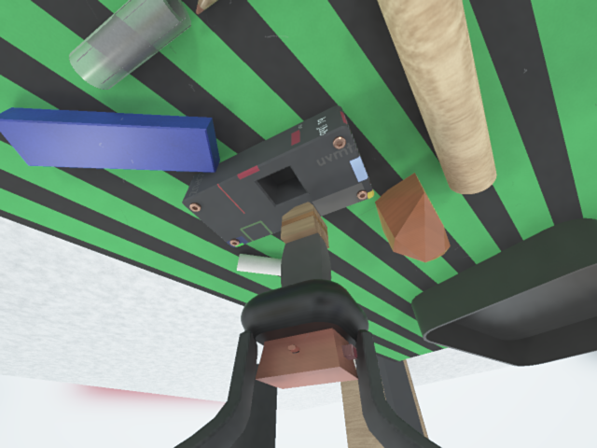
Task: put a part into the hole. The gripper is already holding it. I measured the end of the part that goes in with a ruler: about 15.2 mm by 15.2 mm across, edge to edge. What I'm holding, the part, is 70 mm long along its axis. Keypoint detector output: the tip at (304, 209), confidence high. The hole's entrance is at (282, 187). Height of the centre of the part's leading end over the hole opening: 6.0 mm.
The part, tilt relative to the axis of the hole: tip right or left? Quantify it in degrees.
1° right
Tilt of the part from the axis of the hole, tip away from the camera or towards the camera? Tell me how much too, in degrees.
0°
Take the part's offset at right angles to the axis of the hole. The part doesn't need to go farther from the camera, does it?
No, it doesn't.
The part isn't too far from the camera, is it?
Yes, it is.
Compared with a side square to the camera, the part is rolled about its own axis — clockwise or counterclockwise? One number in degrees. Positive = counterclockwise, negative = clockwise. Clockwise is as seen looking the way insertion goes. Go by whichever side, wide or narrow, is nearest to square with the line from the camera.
+26
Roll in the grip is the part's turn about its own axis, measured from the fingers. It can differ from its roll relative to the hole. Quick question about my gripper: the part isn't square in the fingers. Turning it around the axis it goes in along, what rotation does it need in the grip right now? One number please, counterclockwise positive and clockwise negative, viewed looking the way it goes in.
-27°
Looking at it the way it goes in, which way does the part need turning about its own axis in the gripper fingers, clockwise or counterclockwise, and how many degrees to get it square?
27° clockwise
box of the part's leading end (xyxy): [294, 201, 315, 216]
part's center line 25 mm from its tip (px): (305, 251)
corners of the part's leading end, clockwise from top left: (294, 207), (308, 201), (315, 211), (301, 216)
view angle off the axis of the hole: 39°
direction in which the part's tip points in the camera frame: [-0.01, -0.71, 0.70]
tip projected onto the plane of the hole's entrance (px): (304, 201)
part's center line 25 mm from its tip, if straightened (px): (307, 251)
